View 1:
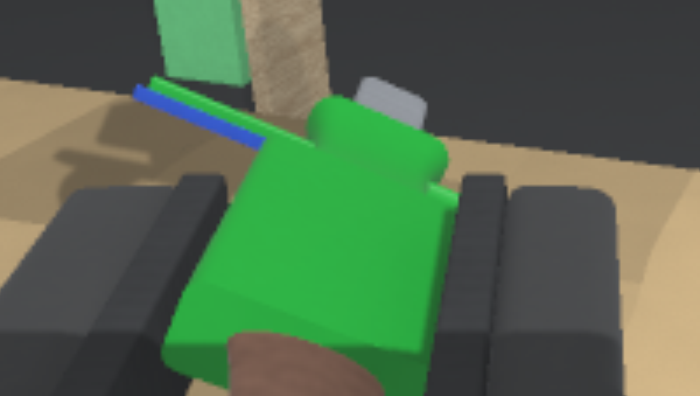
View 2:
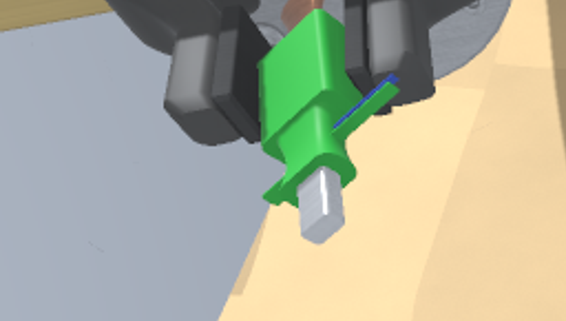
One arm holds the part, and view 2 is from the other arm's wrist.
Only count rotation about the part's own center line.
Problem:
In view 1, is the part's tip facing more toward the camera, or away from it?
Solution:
Away
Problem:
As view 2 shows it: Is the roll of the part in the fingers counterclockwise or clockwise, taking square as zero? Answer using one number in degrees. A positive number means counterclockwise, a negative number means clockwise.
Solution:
26
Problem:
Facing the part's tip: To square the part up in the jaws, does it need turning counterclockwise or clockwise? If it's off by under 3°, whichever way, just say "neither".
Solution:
Clockwise
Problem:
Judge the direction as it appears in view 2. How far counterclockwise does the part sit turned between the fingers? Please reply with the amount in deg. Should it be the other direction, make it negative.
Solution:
26
